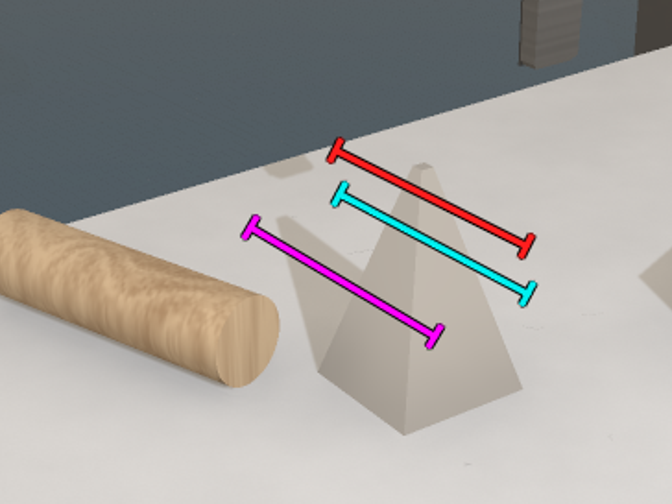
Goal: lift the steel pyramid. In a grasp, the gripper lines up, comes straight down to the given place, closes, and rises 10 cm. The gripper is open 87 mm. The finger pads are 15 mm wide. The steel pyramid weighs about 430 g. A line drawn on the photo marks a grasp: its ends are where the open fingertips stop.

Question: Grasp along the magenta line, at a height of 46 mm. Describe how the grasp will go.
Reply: The fingers miss it, and close on air.
